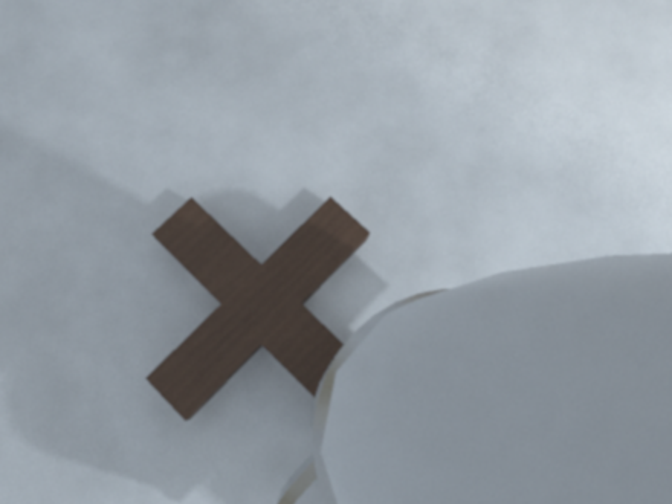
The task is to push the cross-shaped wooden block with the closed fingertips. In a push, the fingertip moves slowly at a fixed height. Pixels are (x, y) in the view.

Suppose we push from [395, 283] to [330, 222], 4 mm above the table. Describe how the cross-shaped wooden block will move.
It slides, and turns counterclockwise by about 20° (seen from above).
